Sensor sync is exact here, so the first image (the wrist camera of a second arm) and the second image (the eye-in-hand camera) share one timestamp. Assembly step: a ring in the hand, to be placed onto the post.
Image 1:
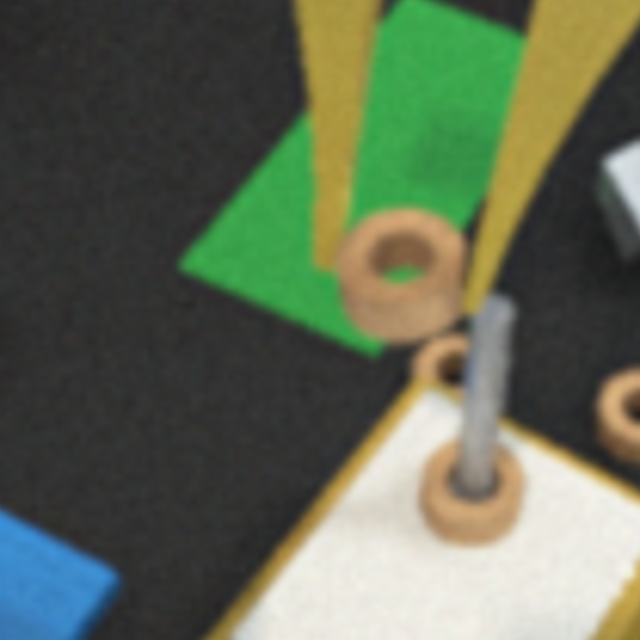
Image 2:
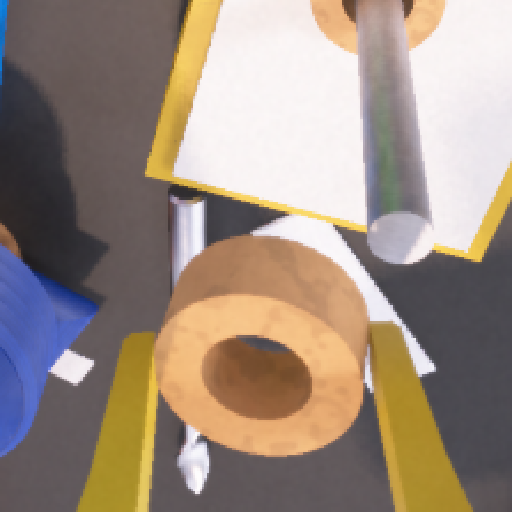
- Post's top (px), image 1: (491, 311)
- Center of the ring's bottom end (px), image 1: (404, 294)
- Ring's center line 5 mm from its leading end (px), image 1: (402, 270)
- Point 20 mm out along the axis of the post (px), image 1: (501, 220)
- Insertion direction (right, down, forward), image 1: [-0.06, 0.62, 0.78]
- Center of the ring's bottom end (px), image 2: (270, 312)
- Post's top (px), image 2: (400, 238)
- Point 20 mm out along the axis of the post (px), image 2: (418, 418)
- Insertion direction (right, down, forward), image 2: [0.08, -0.45, 0.89]
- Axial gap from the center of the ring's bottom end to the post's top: 5 mm
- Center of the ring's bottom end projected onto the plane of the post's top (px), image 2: (273, 273)
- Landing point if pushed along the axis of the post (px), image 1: (404, 315)
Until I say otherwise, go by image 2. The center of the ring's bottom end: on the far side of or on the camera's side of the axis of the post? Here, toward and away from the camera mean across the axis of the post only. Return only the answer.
Far side
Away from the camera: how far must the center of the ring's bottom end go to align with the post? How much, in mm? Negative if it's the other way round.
-4
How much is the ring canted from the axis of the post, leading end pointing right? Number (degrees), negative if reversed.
6.2
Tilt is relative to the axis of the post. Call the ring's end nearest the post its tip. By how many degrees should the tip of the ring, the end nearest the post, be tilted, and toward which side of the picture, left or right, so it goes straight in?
6.2° to the left
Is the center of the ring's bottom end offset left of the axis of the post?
Yes
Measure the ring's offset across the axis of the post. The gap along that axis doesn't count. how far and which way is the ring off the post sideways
12 mm left
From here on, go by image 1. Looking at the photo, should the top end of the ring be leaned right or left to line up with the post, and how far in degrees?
Right, 5.7°
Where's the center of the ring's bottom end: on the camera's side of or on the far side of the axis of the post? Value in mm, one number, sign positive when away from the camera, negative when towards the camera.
-2
